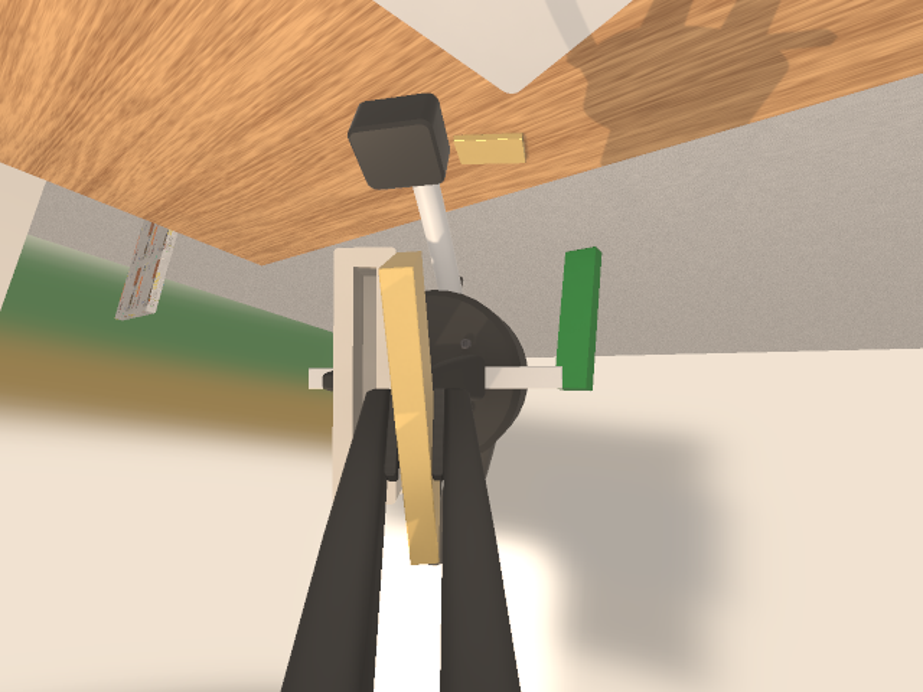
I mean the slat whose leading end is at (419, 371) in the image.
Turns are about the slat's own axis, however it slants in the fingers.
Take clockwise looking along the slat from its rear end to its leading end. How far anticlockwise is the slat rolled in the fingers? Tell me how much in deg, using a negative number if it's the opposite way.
3
